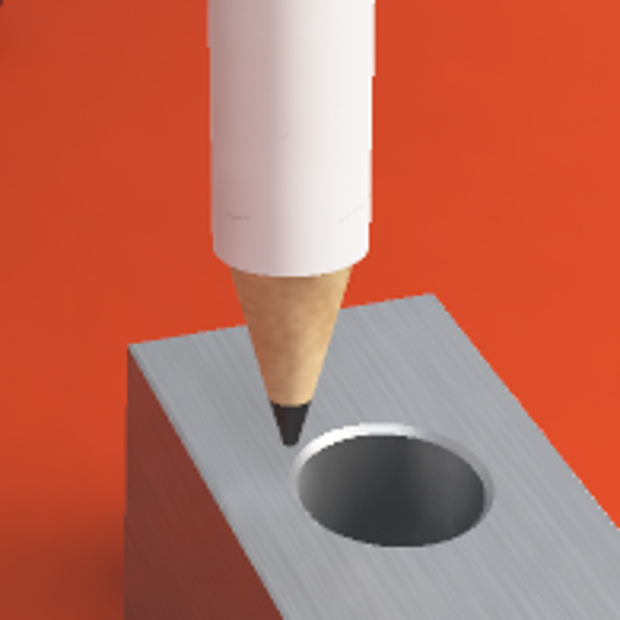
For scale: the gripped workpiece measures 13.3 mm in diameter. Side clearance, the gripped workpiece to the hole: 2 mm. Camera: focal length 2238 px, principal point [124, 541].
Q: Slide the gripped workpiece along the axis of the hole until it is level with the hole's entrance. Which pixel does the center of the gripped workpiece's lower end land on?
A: [287, 487]

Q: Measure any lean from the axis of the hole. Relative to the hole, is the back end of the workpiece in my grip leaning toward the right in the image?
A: No

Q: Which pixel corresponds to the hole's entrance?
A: [391, 483]

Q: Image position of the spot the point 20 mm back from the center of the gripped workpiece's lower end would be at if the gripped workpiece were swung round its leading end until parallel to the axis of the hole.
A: [304, 250]

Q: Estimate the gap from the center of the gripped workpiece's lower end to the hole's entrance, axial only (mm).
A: 5.0 mm

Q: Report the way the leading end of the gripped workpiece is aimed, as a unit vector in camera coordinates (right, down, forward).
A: [0.04, 0.86, 0.51]

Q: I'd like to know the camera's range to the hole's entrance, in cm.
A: 20.5 cm

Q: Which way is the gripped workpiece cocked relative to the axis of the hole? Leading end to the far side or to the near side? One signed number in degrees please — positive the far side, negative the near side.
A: -8

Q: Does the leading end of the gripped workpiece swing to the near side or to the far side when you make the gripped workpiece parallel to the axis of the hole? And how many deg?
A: Far side, 8°

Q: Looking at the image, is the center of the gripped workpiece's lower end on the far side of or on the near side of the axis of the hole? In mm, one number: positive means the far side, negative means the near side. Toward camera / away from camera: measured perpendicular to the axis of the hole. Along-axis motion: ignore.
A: -1.9

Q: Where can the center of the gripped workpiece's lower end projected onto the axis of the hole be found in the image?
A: [396, 439]

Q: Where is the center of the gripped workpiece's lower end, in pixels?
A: [290, 442]

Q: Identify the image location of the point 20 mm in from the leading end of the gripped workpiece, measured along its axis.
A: [290, 235]
